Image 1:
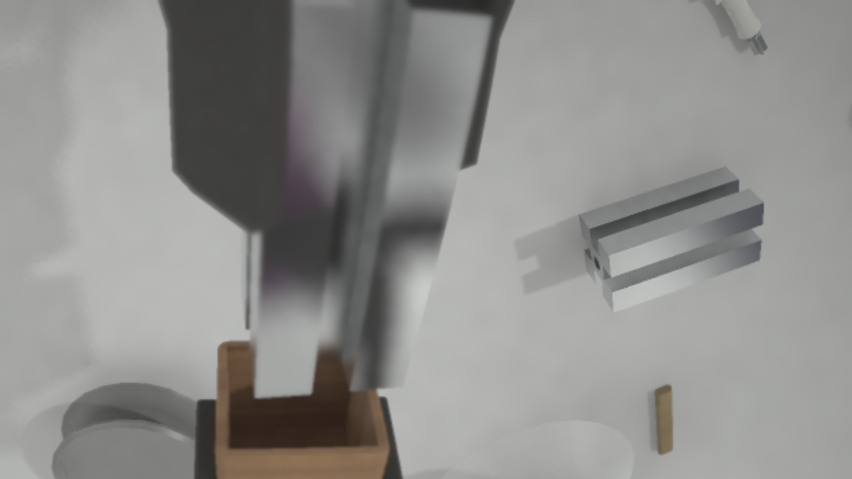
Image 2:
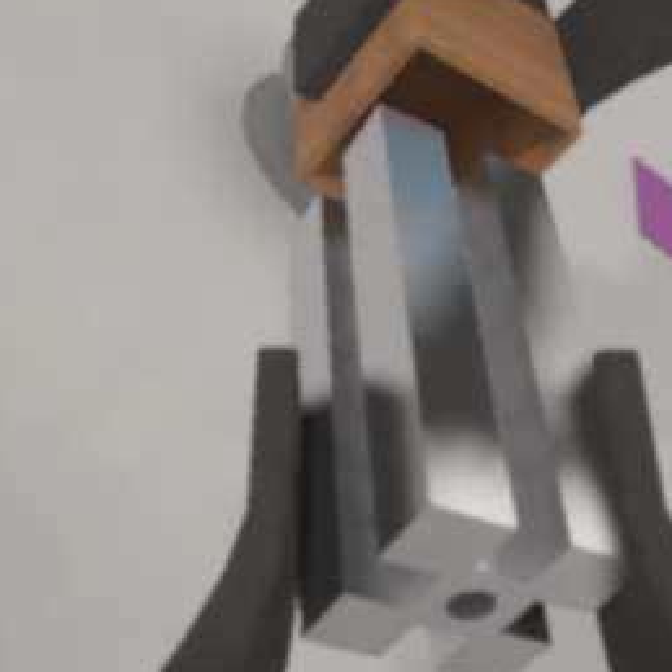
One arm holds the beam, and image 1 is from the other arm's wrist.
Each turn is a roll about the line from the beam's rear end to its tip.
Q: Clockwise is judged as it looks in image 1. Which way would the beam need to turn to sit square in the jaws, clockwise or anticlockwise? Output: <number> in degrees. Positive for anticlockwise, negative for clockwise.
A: +29
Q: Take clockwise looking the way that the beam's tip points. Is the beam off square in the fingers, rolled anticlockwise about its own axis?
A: No
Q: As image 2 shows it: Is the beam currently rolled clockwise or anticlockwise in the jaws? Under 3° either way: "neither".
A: Clockwise
